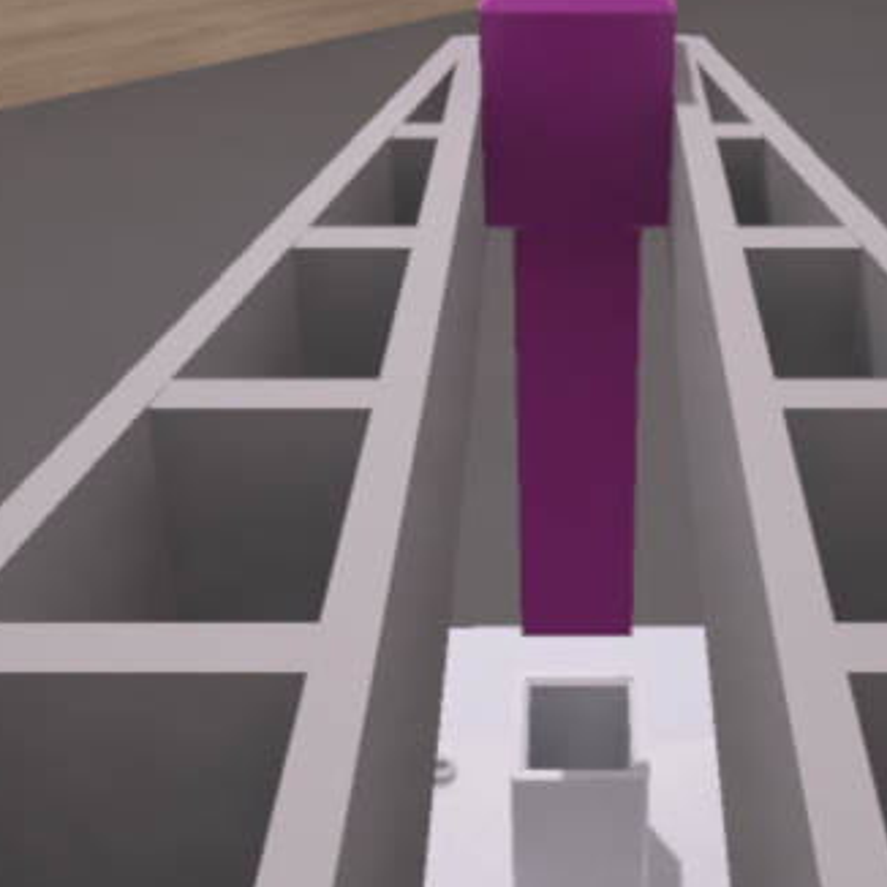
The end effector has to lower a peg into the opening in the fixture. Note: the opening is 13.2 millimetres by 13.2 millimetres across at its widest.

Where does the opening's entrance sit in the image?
x=579, y=722
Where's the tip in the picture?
x=576, y=595
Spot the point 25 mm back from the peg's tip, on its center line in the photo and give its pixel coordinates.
x=576, y=422
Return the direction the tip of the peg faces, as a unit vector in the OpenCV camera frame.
[0.00, 0.91, 0.41]
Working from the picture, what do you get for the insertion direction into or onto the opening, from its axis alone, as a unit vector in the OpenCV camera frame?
[0.00, 0.91, 0.41]
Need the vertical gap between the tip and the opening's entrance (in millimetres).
25.5 mm
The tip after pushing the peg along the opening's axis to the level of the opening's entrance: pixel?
x=576, y=751
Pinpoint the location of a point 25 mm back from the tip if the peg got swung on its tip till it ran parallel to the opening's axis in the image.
x=576, y=422
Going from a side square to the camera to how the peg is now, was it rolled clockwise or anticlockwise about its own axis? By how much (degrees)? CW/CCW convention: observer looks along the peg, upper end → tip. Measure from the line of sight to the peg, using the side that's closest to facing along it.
0.0°
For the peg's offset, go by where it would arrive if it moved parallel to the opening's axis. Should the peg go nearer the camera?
No
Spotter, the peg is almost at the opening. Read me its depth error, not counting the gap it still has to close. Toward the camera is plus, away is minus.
+4.5 mm
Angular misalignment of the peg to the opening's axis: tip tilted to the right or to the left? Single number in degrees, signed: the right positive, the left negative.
0.0
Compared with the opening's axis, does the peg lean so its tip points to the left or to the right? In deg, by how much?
0.0°
